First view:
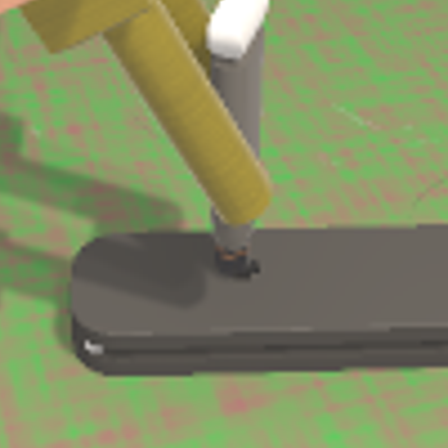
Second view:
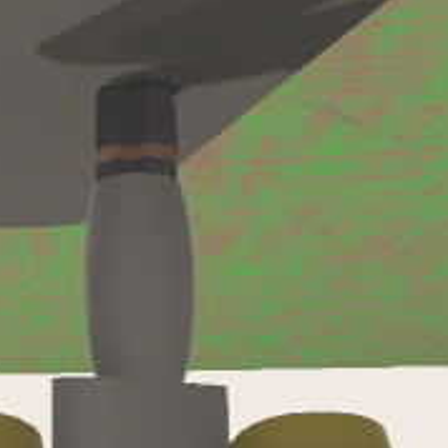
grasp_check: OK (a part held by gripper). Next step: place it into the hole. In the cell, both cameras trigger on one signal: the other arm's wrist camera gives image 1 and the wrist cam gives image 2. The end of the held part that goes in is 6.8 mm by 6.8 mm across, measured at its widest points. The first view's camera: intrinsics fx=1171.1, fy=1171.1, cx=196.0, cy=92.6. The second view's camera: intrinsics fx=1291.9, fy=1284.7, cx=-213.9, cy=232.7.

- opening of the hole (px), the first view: (240, 267)
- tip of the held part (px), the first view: (231, 265)
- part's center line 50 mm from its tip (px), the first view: (237, 76)
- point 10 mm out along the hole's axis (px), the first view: (241, 231)
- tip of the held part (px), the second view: (135, 98)
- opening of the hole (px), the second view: (140, 90)
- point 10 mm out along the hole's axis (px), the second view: (145, 194)
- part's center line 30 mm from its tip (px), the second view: (140, 424)
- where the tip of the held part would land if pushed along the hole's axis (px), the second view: (135, 84)
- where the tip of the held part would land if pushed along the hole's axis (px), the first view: (231, 270)
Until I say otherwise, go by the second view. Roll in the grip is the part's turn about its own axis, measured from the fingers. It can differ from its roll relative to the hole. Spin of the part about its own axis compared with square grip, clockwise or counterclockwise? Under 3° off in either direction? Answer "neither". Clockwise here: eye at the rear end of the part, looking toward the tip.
clockwise
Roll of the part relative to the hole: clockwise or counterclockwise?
clockwise
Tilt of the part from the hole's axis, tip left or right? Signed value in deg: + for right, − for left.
2
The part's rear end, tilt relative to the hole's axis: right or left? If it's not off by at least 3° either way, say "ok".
ok
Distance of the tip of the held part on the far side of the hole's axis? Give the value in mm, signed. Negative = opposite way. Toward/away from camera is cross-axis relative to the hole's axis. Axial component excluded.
-2.3
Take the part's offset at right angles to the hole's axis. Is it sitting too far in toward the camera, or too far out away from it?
Too far in toward the camera
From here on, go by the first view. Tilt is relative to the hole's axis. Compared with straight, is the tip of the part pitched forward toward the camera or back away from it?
The tip is pitched back away from the camera.
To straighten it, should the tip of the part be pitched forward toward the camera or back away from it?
The tip should be pitched forward toward the camera.
